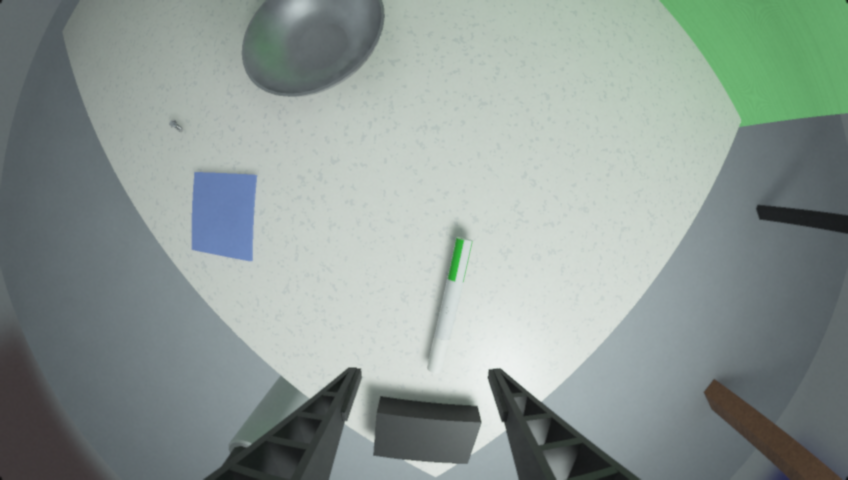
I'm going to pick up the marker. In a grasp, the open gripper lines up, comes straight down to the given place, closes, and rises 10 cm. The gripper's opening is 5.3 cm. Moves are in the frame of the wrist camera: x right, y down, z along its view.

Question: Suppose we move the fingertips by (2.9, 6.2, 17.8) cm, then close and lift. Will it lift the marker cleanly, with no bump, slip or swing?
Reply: Yes

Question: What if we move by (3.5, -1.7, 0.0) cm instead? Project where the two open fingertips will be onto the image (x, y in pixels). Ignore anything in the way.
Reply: (444, 335) and (565, 329)

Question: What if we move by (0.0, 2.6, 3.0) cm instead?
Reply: (375, 392) and (473, 392)

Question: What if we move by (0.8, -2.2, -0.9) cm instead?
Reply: (375, 330) and (515, 329)

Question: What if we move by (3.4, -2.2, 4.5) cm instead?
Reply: (438, 302) and (530, 300)
